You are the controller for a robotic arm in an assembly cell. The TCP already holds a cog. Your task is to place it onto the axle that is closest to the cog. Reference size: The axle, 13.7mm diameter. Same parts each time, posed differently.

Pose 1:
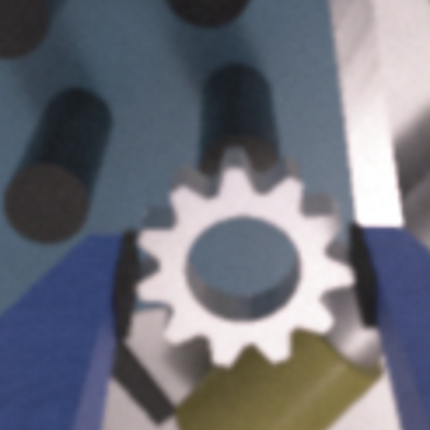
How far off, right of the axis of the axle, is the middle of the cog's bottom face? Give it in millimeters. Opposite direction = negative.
0
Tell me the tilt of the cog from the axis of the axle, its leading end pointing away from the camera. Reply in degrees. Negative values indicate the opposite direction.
0
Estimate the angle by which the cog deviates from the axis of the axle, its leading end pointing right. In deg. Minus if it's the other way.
0
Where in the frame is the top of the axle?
(239, 176)
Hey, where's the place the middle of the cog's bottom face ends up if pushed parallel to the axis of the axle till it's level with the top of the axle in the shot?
(239, 176)

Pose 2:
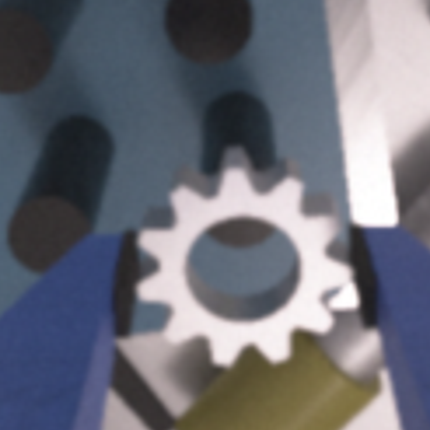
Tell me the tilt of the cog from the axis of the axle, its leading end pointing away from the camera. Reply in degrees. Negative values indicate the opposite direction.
0
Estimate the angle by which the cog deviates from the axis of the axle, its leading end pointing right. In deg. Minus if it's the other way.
0
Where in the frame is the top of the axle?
(240, 208)
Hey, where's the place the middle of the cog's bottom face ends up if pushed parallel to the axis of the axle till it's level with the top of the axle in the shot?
(239, 174)

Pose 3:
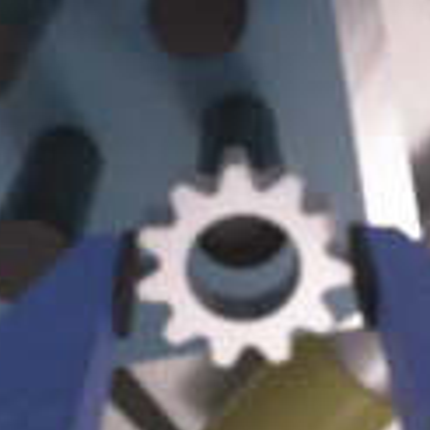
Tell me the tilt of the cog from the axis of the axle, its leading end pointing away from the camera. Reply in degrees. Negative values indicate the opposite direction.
2
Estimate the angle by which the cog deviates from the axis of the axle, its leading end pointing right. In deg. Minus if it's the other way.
0
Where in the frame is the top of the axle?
(241, 225)
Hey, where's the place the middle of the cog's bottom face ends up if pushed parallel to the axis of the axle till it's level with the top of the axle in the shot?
(241, 230)

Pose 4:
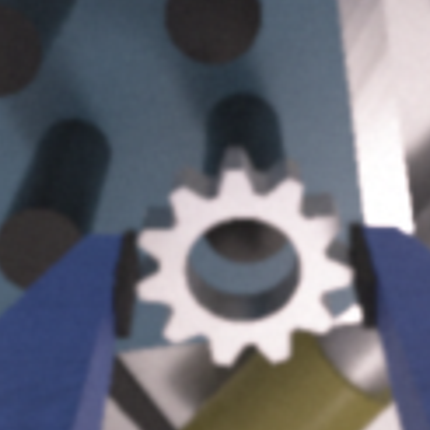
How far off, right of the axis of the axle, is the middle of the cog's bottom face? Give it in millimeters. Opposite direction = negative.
-1
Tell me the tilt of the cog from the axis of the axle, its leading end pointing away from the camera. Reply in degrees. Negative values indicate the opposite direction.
-1
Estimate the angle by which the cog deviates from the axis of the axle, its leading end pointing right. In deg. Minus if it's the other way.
0
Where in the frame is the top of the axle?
(247, 221)
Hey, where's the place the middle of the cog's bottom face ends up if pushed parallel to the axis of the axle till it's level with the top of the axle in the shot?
(241, 209)

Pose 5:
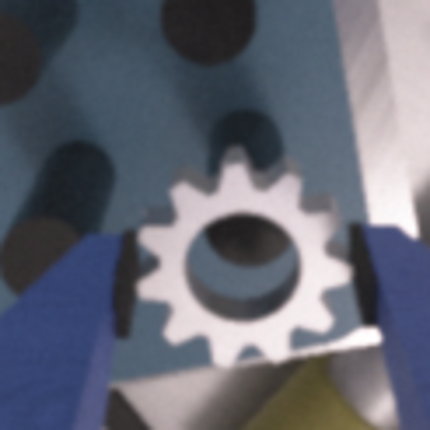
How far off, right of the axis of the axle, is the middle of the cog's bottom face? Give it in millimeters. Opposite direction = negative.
-1
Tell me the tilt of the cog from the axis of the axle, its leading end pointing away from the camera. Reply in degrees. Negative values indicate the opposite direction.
0
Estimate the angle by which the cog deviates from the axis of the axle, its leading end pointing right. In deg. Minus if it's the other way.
0
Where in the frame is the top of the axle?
(249, 224)
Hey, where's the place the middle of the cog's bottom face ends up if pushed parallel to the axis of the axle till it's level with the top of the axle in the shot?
(241, 216)

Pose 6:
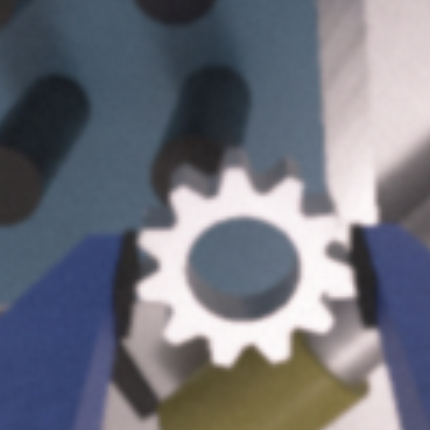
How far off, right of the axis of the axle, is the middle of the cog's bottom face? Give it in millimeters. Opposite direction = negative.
9
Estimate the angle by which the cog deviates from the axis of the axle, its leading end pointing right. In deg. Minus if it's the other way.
-4
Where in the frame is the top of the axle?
(193, 177)
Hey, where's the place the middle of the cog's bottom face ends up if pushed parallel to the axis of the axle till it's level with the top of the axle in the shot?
(251, 181)

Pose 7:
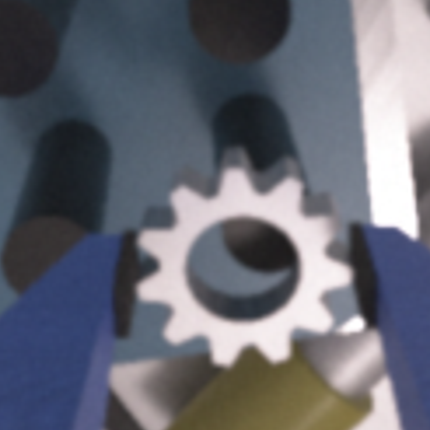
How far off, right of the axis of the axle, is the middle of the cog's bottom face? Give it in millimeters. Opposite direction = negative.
-4
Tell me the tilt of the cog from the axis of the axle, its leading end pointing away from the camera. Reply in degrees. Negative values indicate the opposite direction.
1
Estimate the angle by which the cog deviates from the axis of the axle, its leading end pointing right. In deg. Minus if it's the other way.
3
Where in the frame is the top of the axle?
(270, 229)
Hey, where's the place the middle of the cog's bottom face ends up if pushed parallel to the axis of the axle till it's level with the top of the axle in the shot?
(240, 233)

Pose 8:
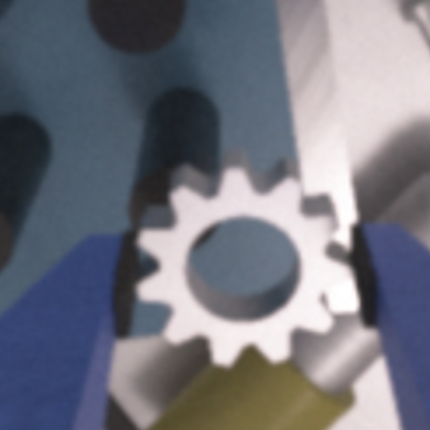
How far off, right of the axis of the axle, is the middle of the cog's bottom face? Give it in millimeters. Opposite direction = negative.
10
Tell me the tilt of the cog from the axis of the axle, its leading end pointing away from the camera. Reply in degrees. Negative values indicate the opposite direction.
0
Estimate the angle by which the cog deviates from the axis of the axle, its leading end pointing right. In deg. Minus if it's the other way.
0
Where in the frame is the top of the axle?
(174, 211)
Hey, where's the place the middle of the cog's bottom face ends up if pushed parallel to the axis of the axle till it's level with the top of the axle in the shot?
(240, 206)
